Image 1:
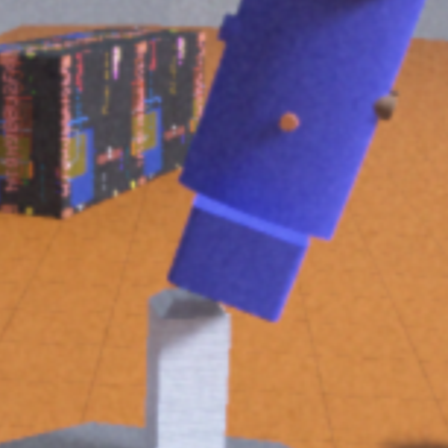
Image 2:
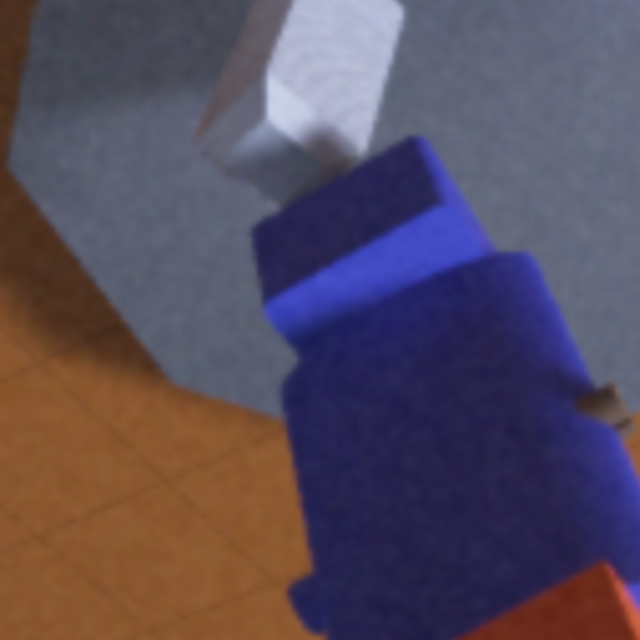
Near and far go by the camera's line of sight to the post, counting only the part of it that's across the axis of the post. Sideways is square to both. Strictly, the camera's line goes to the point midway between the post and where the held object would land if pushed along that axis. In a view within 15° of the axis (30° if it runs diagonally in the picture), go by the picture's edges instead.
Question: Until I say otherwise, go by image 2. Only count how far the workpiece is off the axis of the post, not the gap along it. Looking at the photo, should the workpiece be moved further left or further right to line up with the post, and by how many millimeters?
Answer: Further left, 10 mm
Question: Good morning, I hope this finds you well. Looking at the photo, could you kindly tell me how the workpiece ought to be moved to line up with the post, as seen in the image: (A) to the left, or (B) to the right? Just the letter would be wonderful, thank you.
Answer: A
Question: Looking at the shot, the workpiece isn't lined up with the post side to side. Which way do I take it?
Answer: Left
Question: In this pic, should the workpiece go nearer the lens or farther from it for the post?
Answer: Nearer
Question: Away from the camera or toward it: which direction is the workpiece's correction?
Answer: Toward the camera.
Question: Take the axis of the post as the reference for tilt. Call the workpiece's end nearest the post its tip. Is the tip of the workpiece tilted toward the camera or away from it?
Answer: away
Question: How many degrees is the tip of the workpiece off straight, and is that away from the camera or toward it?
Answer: 10.0°, away from the camera
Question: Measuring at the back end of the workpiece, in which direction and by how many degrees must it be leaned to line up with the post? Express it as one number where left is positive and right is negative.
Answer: +15.1°
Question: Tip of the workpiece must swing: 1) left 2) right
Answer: 2
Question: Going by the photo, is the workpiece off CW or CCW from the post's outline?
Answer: It's off 19.0° CW.
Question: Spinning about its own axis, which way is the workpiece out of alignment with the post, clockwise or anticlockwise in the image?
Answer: It's out clockwise.
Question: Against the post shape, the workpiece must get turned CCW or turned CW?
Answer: CCW
